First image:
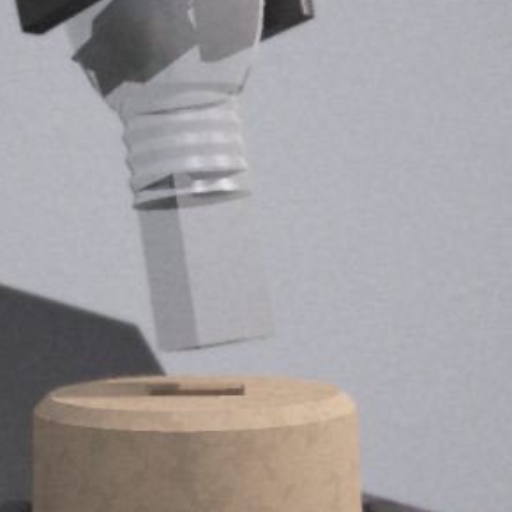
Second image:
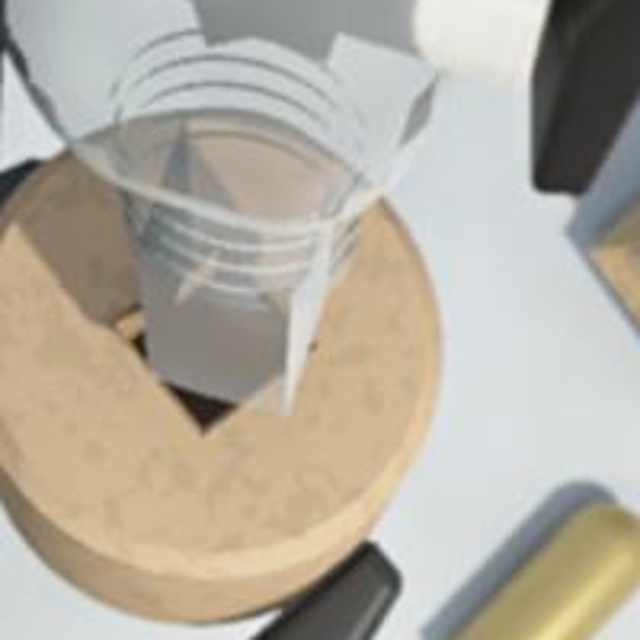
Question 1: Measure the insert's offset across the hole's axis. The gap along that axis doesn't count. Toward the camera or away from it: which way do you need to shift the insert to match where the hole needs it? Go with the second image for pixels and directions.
Away
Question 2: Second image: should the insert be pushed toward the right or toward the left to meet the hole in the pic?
toward the left
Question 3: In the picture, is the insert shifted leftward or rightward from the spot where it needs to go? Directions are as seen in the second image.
It's shifted rightward.
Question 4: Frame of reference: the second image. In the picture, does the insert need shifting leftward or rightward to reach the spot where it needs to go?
It needs shifting leftward.
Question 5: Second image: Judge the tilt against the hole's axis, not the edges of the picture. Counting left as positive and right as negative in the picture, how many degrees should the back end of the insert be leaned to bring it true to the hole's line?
-5°
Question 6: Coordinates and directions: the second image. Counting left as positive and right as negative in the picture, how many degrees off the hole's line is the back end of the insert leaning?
5°
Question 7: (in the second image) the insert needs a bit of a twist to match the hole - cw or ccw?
cw
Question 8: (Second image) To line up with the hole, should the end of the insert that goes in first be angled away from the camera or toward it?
away
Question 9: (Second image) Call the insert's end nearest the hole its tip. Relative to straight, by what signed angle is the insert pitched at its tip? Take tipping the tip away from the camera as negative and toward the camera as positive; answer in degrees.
+6°
